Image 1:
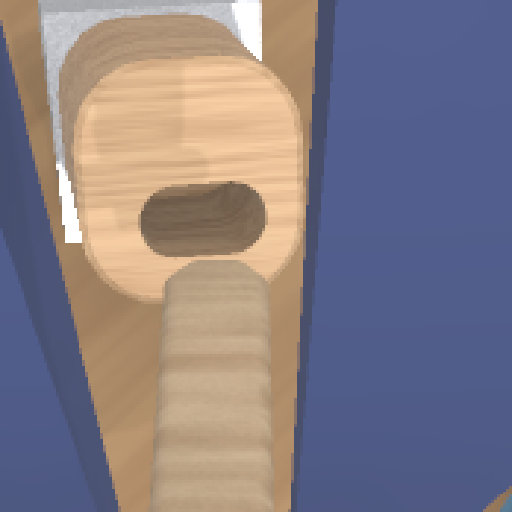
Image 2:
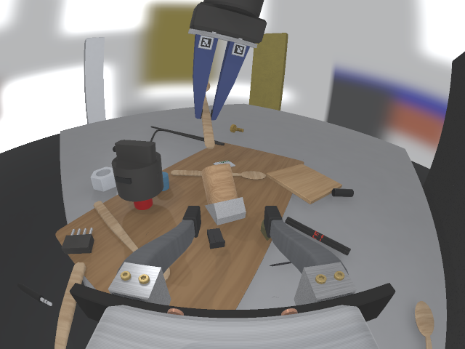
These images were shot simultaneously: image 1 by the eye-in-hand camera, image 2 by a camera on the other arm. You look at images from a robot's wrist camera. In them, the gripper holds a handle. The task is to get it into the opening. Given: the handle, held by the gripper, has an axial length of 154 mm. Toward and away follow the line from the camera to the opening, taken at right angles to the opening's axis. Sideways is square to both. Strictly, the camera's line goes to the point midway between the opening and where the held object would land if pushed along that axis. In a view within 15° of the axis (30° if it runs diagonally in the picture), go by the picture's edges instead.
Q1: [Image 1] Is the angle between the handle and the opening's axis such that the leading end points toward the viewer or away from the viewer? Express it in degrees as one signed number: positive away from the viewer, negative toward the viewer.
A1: -11
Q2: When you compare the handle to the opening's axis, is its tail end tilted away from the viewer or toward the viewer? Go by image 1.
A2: away
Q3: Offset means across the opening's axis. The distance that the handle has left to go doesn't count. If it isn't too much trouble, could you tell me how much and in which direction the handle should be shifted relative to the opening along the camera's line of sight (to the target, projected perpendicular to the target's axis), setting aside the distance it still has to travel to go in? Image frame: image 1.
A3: 1 mm away from the camera
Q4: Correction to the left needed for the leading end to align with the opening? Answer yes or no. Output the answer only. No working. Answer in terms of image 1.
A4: no
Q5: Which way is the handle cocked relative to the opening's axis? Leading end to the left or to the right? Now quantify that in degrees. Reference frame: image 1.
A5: right, 15 degrees
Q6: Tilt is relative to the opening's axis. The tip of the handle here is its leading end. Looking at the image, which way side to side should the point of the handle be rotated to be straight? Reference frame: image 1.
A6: Left
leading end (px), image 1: (216, 271)
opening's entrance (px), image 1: (203, 220)
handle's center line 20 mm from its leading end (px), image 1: (214, 366)
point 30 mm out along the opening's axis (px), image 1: (236, 283)
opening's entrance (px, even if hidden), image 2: (213, 168)
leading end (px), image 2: (210, 147)
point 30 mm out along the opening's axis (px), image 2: (208, 145)
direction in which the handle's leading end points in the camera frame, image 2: [0.17, 0.88, -0.44]
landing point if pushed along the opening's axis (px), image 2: (214, 168)
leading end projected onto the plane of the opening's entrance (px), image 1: (189, 216)
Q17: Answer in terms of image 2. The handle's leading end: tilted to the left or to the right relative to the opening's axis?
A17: left
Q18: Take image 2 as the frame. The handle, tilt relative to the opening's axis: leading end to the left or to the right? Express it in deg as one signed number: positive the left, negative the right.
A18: +3
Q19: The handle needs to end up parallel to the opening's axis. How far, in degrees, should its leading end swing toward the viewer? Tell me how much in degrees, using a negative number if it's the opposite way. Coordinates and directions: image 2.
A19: -19
